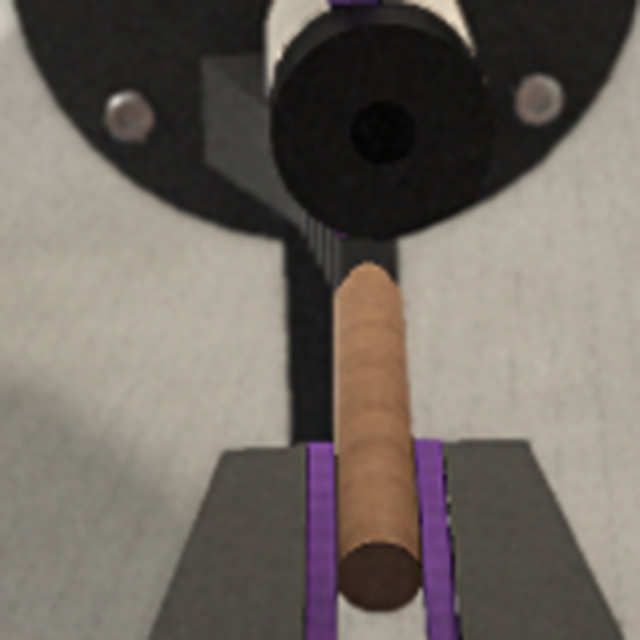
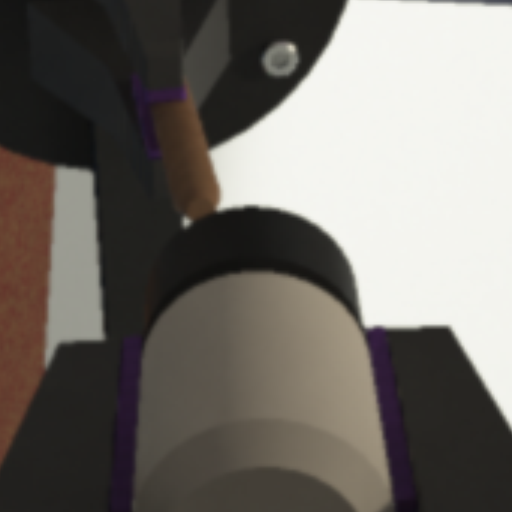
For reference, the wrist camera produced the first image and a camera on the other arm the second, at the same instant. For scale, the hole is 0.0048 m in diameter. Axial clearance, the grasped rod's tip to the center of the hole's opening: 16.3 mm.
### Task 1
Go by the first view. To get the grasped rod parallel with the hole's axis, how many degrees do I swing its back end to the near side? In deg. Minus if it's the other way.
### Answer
7.6

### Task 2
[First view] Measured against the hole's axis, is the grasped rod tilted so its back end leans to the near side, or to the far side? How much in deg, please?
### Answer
7.6° to the far side

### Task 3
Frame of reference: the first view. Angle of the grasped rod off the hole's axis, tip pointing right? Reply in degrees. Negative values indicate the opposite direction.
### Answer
3.5

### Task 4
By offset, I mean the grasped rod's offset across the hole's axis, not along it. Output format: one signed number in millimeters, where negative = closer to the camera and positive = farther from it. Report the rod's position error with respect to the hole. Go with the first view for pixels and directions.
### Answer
3.7

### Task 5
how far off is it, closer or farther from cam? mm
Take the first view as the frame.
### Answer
farther, 3.7 mm
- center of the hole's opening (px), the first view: (383, 133)
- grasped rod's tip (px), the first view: (367, 281)
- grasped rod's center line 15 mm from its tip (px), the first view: (373, 424)
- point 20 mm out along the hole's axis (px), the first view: (405, 242)
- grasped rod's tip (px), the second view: (201, 211)
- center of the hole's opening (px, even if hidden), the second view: (251, 299)
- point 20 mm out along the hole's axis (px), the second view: (244, 164)
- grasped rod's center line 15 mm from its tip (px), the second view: (180, 135)
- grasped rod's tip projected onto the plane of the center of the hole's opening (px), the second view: (200, 326)
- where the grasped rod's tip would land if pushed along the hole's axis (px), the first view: (354, 188)

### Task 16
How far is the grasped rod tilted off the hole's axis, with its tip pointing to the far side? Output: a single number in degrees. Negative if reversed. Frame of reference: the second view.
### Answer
-2.6

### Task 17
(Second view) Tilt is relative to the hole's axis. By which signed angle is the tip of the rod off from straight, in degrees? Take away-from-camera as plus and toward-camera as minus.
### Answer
-2.6°
